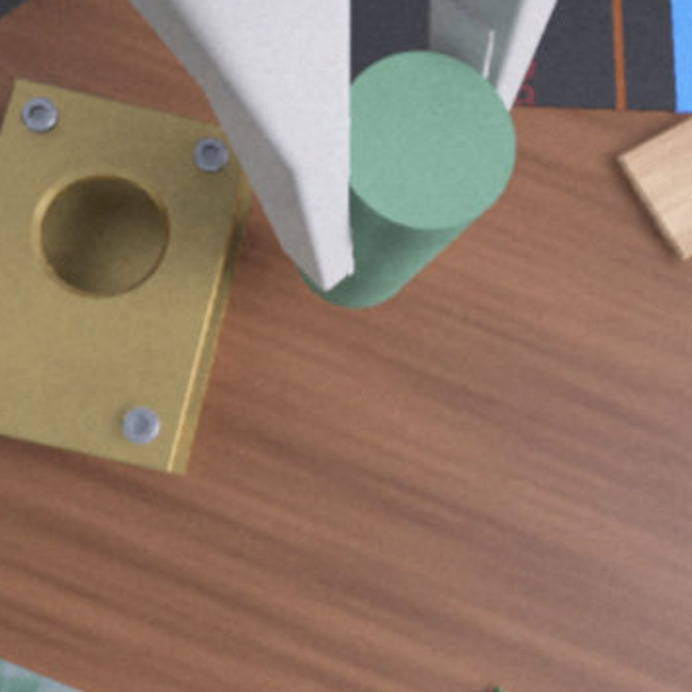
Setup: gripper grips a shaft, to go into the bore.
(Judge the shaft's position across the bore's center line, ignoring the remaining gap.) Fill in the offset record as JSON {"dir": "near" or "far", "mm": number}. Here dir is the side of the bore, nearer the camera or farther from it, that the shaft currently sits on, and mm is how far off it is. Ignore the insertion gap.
{"dir": "near", "mm": 10.6}
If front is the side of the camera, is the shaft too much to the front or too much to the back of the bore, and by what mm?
Too much to the front, 10.6 mm.
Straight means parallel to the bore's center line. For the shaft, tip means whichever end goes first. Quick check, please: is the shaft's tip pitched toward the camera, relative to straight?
No
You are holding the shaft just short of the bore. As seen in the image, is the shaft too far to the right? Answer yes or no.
Yes
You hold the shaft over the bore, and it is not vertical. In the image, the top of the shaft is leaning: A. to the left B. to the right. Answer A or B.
B
